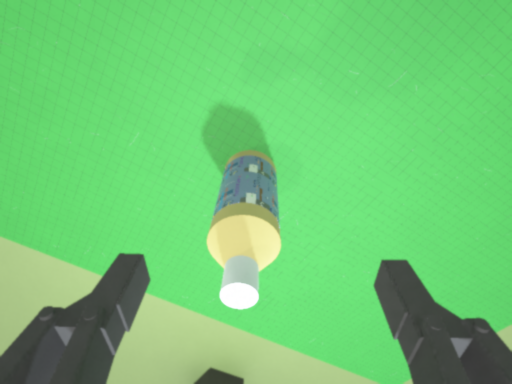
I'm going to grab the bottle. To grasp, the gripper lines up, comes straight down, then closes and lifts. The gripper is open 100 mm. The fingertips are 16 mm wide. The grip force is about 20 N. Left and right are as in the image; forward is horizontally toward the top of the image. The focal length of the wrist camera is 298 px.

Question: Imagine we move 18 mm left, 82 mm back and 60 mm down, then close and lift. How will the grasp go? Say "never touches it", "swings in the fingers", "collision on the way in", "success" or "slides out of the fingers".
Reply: success

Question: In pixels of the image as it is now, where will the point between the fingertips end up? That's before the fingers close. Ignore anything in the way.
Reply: (237, 286)

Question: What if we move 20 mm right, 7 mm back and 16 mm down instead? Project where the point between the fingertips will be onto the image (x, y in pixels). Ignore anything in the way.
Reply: (301, 256)

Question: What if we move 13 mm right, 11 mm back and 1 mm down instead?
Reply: (289, 285)
